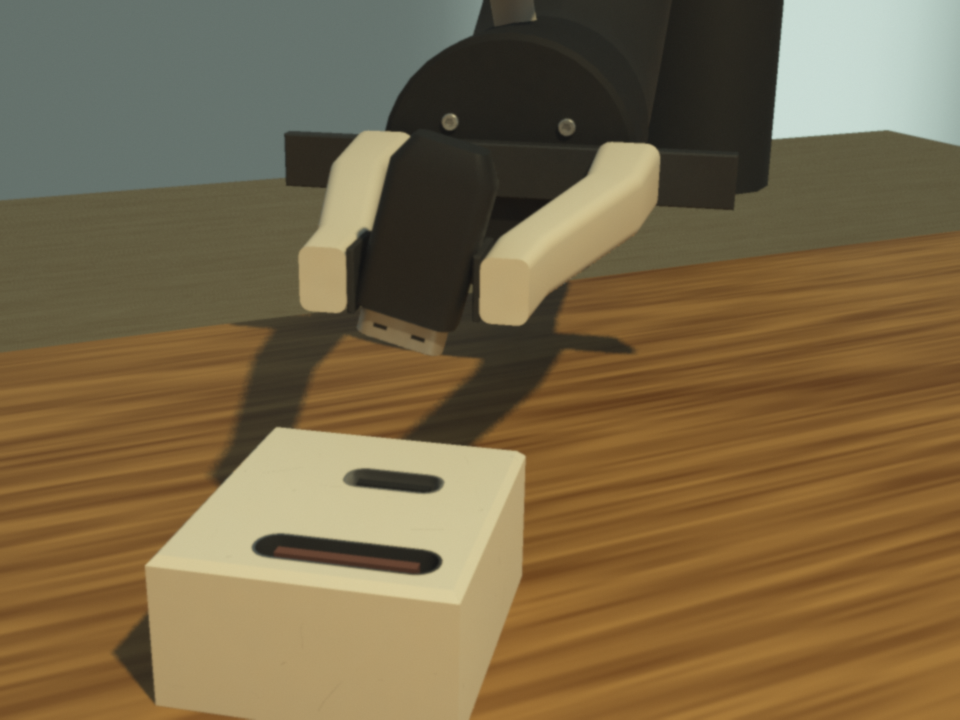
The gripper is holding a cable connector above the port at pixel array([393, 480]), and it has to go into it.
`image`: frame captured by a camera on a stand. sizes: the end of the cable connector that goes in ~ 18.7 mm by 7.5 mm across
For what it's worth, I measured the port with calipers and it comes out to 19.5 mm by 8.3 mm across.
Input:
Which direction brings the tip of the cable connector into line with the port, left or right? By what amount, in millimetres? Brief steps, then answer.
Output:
Lower end at [399, 339], port at [393, 480]
Gap along the axis ≈ 23.4 mm
Pushed straight in, it lands at [400, 443]
Its miss has a component of 6.6 px right
Scale that way ≈ 4.82 px/mm
Offset = 6.6 / 4.82 = 1.4 mm
So: left, 1.4 mm
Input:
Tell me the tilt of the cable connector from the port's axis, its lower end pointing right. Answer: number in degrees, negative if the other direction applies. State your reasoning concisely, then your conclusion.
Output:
Lower end at [399, 339]
30 mm back along its center line: [435, 205]
If it were straight, that would be at [399, 198]
The difference has a component of 36.5 px right
At about 4.98 px/mm, that's 36.5 / 4.98 = 7.3 mm
Its back end leans asin(7.3 / 30) = 14° that way, so its lower end points left
So: -14
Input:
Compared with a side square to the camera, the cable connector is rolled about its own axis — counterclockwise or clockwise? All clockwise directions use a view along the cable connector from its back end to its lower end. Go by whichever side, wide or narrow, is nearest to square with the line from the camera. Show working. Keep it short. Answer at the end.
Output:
Across its lower end, its midline runs from [357, 326] to [441, 353]
Square to the camera, that would run from [356, 328] to [442, 351]
So it's rolled about 8° clockwise
So: clockwise
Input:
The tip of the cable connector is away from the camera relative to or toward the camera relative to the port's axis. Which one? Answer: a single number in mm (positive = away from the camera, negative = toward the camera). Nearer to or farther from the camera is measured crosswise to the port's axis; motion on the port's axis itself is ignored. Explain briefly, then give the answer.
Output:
Lower end at [399, 339], port at [393, 480]
Gap along the axis ≈ 23.4 mm
Pushed straight in, it lands at [400, 443]
Its miss has a component of 37.8 px away from the camera
Scale that way ≈ 1.97 px/mm
Offset = 37.8 / 1.97 = 19.2 mm
So: 19.2
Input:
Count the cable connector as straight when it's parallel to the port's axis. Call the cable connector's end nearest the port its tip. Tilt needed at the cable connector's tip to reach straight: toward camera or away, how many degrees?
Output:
Toward, 3°
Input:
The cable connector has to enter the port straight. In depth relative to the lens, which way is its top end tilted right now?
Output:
Toward the lens
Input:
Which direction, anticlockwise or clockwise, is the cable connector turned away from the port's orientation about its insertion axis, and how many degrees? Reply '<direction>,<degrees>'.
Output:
anticlockwise,2
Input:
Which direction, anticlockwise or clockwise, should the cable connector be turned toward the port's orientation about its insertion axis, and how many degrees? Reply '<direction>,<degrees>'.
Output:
clockwise,2
